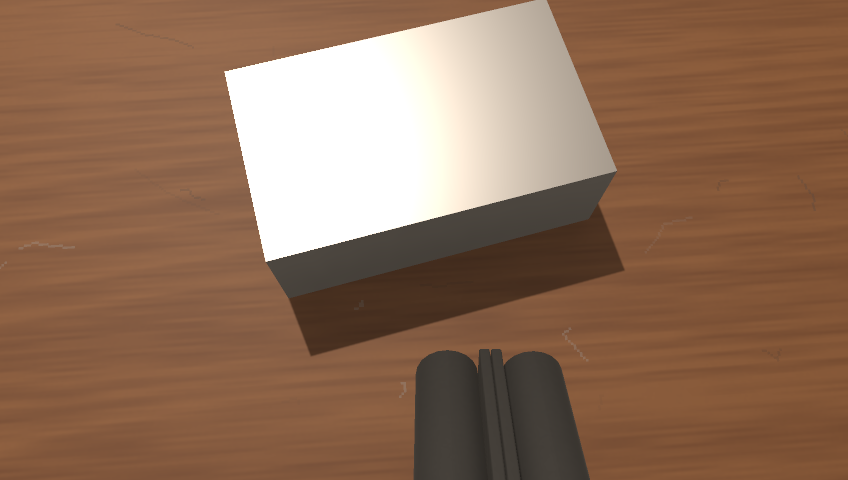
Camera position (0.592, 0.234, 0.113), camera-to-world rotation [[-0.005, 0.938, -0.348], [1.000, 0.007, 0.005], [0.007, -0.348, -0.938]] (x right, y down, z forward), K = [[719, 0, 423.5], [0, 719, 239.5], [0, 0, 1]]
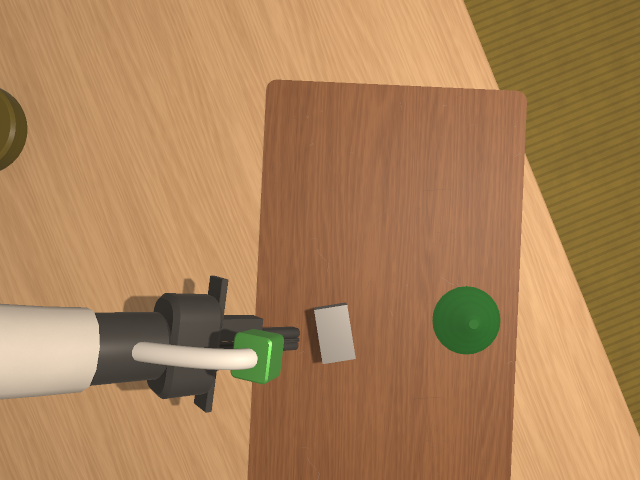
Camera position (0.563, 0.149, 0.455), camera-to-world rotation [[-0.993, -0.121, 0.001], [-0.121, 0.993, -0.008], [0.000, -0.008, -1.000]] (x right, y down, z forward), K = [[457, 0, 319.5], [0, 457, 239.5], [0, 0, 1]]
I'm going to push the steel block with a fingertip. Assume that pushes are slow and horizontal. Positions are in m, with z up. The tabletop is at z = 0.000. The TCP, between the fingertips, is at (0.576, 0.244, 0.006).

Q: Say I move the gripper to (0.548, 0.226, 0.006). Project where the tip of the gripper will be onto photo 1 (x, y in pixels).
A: (369, 210)

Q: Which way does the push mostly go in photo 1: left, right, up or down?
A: up

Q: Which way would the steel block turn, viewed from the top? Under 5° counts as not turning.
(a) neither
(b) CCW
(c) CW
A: c
